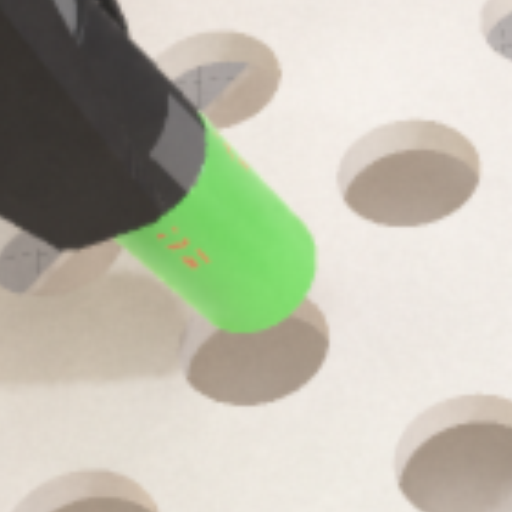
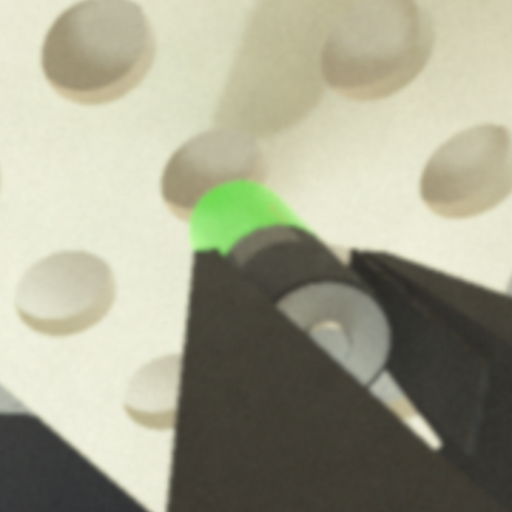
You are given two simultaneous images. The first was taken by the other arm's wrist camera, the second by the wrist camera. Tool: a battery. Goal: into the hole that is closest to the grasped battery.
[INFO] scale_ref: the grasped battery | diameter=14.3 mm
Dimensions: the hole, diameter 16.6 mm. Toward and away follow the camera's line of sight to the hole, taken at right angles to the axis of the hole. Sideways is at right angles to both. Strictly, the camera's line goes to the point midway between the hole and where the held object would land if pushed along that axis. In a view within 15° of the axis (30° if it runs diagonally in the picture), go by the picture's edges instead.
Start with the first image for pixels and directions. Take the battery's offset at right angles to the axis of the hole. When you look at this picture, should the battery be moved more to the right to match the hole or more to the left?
left

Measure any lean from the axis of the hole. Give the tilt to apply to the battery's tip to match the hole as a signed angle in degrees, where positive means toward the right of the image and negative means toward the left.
-17°

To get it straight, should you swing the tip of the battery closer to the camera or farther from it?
closer

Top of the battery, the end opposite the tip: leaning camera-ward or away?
Camera-ward

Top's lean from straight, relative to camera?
11° toward the camera.
